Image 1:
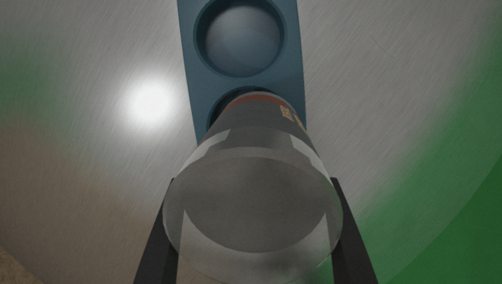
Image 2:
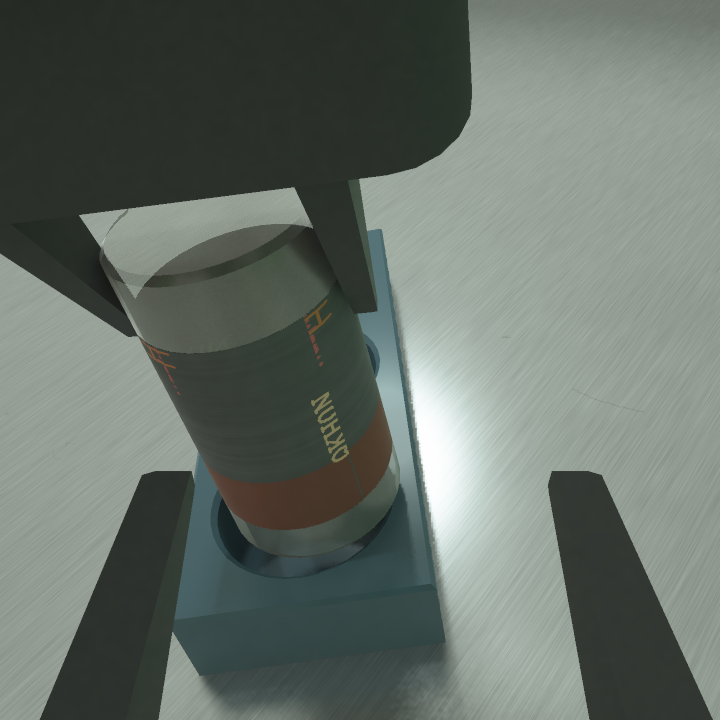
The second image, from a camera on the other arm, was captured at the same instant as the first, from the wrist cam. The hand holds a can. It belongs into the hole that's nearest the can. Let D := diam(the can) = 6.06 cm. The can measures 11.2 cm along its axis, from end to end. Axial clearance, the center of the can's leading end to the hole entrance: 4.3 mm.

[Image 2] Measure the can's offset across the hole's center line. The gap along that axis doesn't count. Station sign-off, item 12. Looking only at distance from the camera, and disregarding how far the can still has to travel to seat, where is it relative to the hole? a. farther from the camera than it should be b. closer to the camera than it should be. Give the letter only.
b
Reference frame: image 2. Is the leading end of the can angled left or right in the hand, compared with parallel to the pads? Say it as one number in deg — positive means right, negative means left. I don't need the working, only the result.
3
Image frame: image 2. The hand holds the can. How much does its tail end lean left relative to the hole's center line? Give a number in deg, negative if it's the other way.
3
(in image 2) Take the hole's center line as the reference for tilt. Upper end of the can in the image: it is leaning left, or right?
left
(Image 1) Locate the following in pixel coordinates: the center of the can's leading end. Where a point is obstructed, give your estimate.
[259, 131]
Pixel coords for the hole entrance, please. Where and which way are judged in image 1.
[250, 130]
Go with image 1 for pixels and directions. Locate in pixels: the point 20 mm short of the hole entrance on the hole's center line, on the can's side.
[250, 139]
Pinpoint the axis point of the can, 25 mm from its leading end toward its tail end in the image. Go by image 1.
[258, 143]
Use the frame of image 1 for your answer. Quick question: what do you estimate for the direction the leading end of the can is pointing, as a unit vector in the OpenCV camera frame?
[0.05, -0.34, 0.94]
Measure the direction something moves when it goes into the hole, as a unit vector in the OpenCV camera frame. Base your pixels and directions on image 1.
[0.00, -0.34, 0.94]
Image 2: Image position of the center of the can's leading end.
[316, 487]
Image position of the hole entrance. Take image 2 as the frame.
[301, 497]
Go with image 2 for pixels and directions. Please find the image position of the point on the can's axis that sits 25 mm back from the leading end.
[297, 439]
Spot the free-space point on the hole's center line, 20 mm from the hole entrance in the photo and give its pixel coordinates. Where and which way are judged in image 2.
[289, 459]
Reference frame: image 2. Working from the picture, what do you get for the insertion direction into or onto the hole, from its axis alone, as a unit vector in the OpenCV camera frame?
[0.16, 0.76, 0.63]
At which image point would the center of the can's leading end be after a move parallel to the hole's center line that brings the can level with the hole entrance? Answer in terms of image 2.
[319, 495]
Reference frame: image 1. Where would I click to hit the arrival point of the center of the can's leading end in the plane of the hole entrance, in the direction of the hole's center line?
[259, 130]
